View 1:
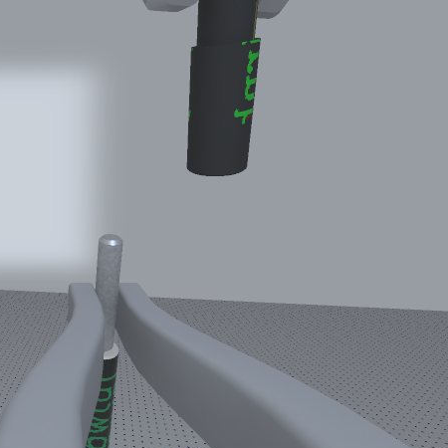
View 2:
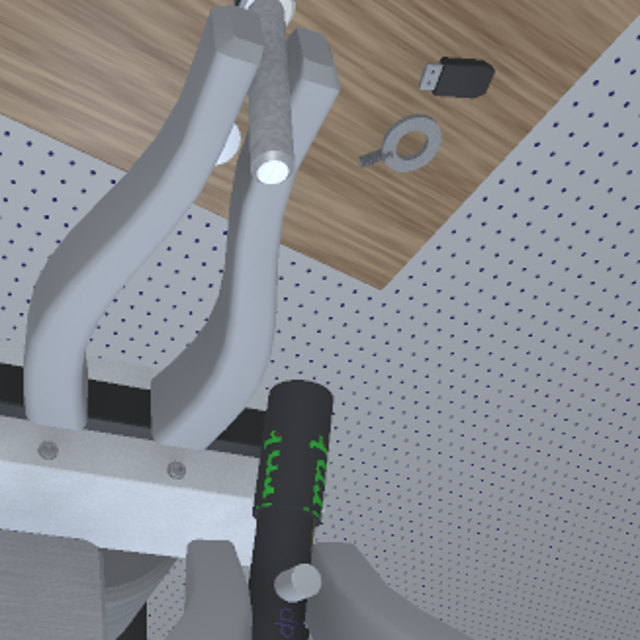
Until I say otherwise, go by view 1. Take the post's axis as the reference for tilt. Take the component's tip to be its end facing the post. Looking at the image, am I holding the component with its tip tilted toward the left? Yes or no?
No
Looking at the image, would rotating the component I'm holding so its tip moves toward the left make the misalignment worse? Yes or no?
No
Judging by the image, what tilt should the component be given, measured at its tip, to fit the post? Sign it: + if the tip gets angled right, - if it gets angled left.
-6°
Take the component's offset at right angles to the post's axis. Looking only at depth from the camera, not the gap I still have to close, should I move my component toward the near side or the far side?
Toward the far side.
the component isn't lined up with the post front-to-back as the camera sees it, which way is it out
forward, toward the camera
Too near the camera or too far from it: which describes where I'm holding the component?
Too near the camera.
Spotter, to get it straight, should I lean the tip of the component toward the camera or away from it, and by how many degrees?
Toward the camera, 6°
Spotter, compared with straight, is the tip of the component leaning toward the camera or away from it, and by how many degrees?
Away from the camera, 6°
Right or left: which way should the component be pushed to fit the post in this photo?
It should be pushed to the left.
